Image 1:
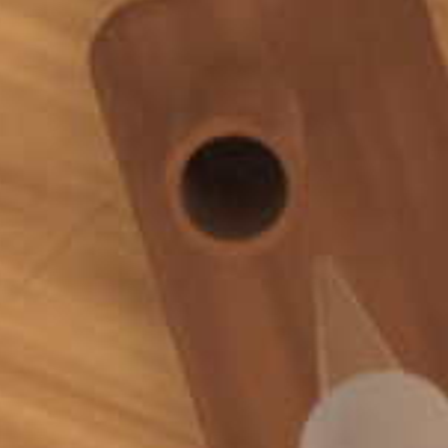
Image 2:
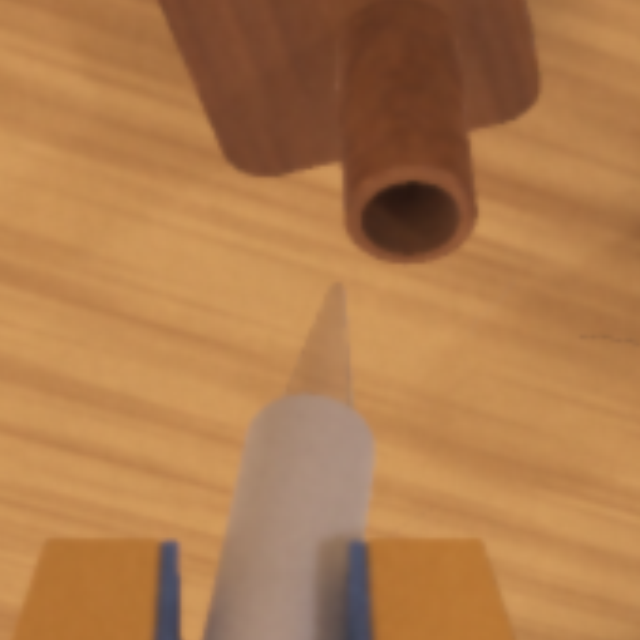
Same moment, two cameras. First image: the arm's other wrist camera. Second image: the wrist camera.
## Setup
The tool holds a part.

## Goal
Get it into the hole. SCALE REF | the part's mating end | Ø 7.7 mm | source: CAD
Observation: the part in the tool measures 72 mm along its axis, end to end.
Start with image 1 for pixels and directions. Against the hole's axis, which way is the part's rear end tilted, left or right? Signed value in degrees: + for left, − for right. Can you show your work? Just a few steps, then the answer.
Tip at [323, 264]
20 mm back along its center line: [367, 402]
If it were straight, that would be at [332, 350]
The difference has a component of 34.1 px right
At about 14.01 px/mm, that's 34.1 / 14.01 = 2.4 mm
Its rear end leans asin(2.4 / 20) = 7° that way, so its tip points left
=> -7
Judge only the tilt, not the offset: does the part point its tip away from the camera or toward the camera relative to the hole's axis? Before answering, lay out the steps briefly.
Tip at [323, 264]
20 mm back along its center line: [367, 402]
If it were straight, that would be at [332, 350]
The difference has a component of 55.3 px away from the camera
At about 13.72 px/mm, that's 55.3 / 13.72 = 4.0 mm
Its rear end leans asin(4.0 / 20) = 12° that way, so its tip points toward the camera
=> toward
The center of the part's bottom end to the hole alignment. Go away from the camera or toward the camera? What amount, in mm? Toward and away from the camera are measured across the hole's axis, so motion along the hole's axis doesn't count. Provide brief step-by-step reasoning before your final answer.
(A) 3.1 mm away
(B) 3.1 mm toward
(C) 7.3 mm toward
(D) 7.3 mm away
Image 1: tip at [323, 264], hole at [233, 188]
Image 2: tip at [337, 289], hole at [410, 218]
Let g be the gap along the axis, d the offset away from image 1's camera, and s the offset to the right in image 1
s ≈ 7.7 mm
In image 1 it looks 5.6 mm out along the axis: 0.26 g + 0.96 d - 0.09 s = 5.6
In image 2 it looks 6.0 mm out along the axis: 0.68 g - 0.73 d - 0.07 s = 6.0
Solving: g = 12.9 mm, d = 3.1 mm
=> B
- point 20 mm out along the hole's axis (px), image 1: [228, 254]
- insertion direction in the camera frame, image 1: [0.00, -0.06, 1.00]
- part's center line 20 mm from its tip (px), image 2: [315, 413]
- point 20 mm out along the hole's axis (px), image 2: [422, 364]
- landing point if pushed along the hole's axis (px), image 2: [333, 197]
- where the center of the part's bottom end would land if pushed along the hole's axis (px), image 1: [318, 220]
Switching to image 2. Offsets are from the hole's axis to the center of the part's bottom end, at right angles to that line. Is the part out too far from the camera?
No
